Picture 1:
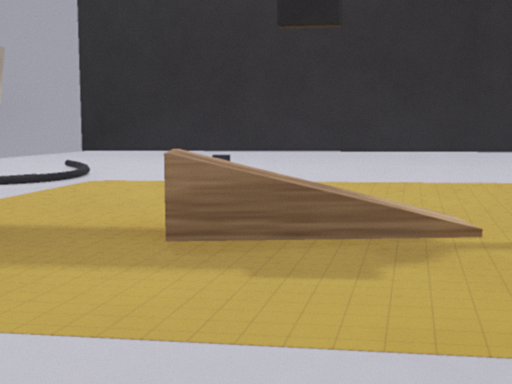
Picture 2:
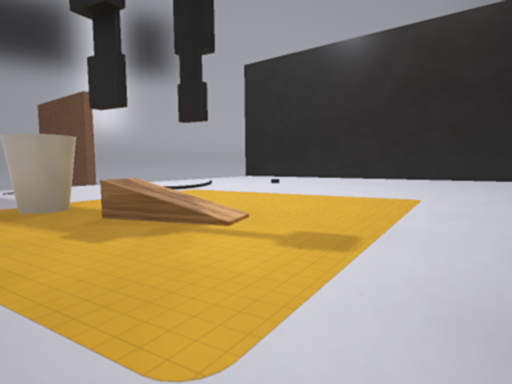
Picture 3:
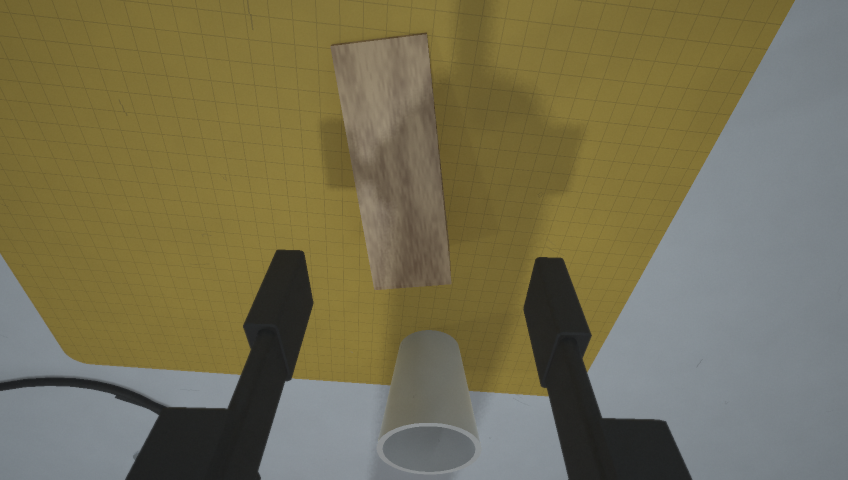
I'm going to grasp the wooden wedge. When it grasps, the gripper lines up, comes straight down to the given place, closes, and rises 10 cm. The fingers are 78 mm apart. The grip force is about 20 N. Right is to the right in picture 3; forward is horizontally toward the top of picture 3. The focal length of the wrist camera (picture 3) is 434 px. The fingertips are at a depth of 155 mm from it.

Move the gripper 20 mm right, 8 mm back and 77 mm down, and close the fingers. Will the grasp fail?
Yes
